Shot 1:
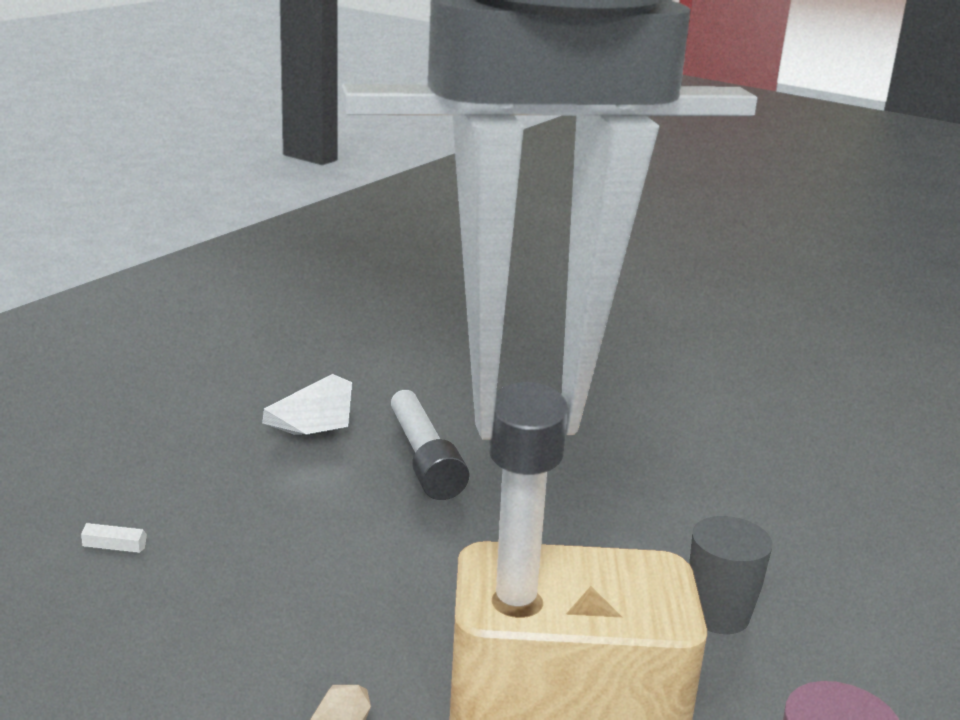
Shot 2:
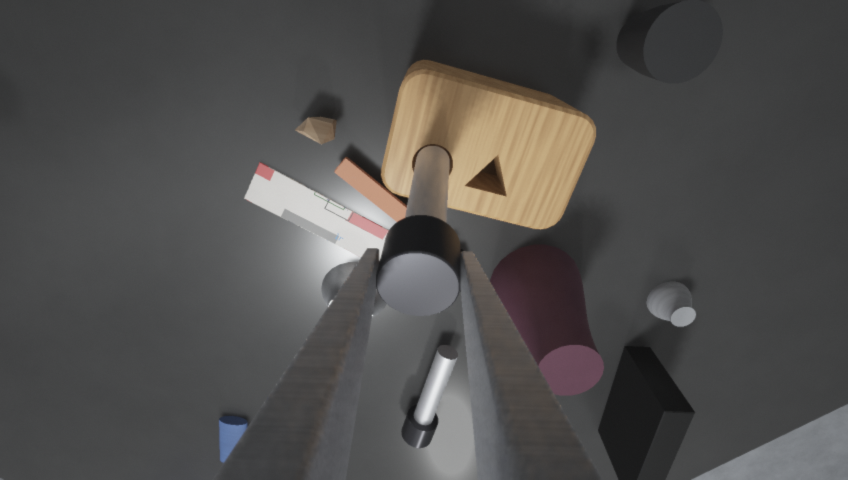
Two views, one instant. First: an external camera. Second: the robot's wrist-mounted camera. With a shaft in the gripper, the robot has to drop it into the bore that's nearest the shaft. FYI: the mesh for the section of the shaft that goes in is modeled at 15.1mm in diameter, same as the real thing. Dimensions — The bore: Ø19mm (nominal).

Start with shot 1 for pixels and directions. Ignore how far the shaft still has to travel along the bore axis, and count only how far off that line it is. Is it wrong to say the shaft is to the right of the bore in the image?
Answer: Yes

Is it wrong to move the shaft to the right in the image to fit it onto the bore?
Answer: No

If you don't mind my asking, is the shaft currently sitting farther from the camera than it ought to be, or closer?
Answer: farther

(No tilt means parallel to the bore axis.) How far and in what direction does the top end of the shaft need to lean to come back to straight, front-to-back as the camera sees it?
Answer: 10° away from the camera

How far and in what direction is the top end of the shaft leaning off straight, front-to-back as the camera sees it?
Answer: 10° toward the camera
